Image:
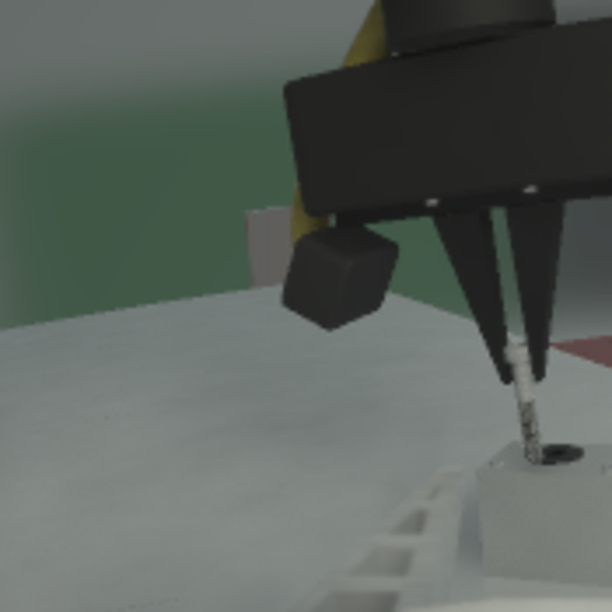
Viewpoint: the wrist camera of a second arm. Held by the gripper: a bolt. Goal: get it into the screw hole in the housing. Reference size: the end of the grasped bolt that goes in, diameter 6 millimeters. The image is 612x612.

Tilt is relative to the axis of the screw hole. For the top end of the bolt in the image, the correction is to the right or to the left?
right

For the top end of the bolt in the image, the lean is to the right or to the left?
left

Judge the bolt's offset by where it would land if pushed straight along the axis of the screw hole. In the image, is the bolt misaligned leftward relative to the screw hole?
Yes

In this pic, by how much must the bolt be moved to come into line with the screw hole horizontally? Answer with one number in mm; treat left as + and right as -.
-7 mm
